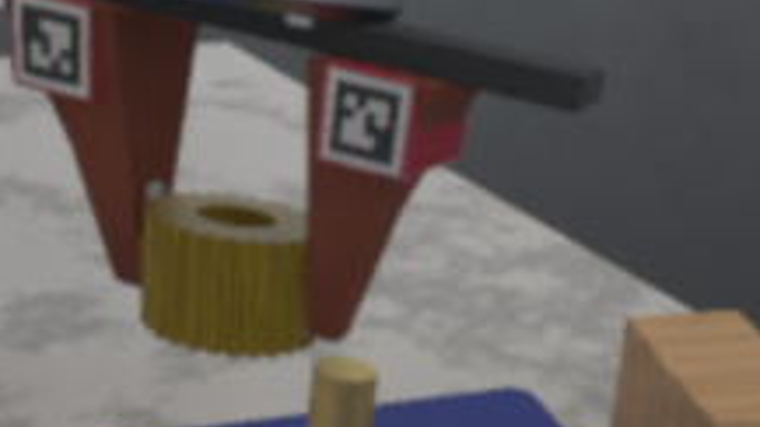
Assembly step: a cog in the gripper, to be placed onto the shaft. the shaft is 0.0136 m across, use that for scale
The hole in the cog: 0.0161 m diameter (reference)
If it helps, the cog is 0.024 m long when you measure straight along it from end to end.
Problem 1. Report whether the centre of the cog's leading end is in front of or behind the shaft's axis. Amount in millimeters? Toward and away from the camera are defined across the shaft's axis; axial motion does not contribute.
14.7 mm behind
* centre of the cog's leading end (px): (228, 326)
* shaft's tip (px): (345, 368)
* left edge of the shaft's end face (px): (312, 363)
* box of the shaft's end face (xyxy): [312, 355, 378, 380]
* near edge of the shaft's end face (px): (346, 380)

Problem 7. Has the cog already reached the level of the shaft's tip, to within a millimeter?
yes
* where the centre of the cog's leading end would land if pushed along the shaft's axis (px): (228, 327)
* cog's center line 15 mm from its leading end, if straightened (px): (233, 257)
